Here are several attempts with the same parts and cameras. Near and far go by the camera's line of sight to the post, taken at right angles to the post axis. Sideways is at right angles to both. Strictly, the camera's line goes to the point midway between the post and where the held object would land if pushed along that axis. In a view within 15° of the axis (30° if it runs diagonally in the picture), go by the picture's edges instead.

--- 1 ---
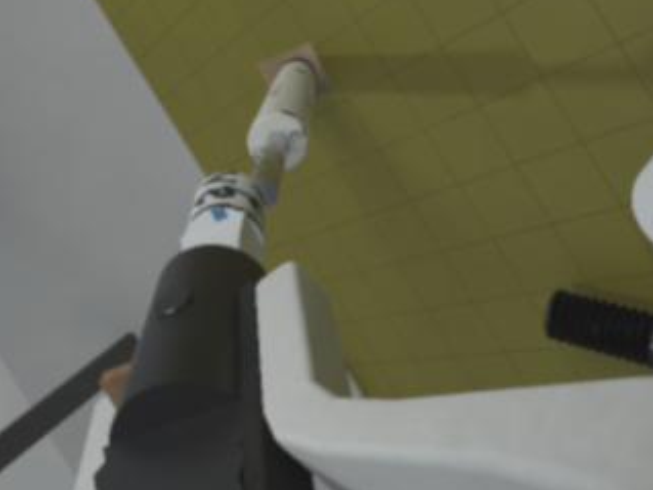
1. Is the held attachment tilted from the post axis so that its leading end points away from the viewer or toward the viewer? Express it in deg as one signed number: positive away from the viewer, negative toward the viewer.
-2.8

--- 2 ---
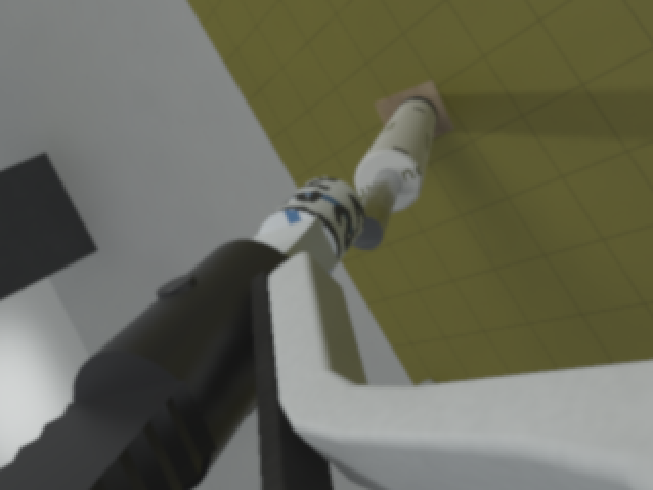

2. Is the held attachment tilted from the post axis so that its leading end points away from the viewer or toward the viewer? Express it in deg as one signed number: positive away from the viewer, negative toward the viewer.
-8.5

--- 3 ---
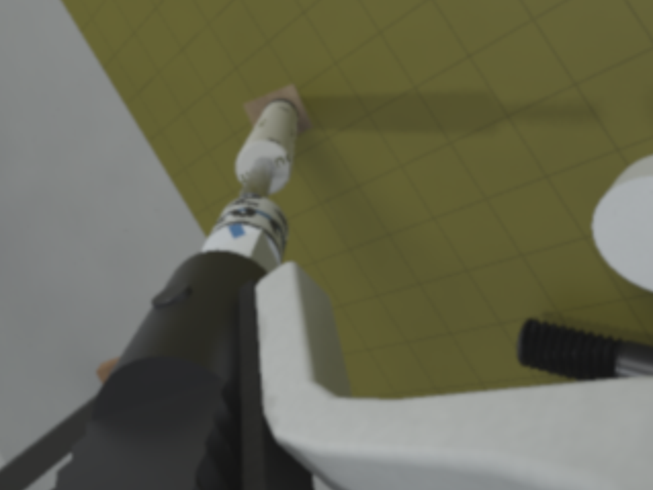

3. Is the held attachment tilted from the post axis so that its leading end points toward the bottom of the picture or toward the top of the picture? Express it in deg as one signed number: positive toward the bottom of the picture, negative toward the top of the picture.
-2.6

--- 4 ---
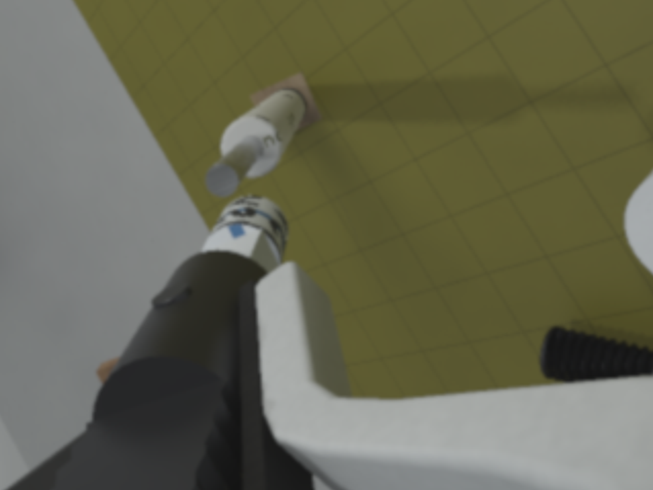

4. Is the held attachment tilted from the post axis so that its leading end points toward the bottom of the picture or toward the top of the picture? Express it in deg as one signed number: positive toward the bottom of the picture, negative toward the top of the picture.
-3.6

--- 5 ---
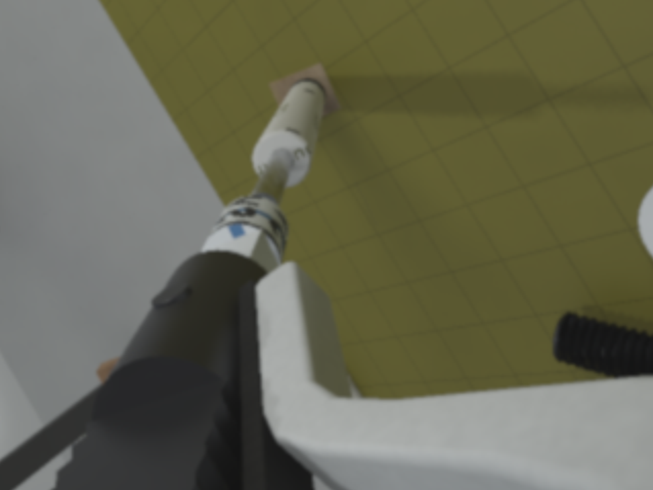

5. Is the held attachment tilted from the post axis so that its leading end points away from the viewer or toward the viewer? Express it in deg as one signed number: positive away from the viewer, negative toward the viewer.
0.0

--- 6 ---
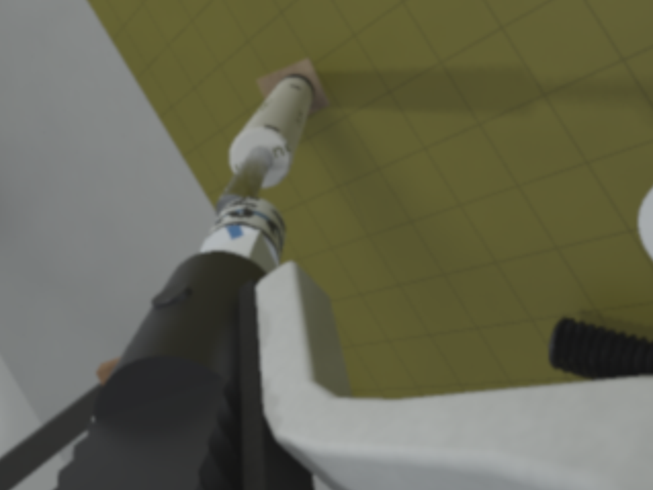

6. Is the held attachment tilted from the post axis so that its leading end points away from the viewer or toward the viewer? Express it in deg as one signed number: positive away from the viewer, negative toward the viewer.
0.5

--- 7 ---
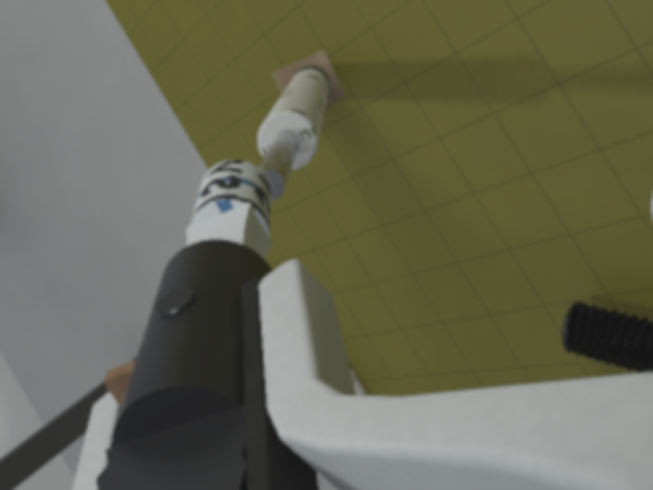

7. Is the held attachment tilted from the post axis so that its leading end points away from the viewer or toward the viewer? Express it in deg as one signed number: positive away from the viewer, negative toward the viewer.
-5.7

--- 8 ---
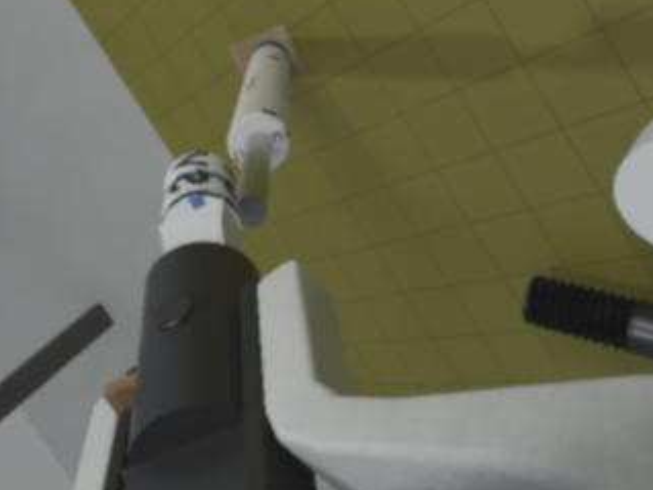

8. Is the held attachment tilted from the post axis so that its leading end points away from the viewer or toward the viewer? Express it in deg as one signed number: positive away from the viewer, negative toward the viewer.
-5.2
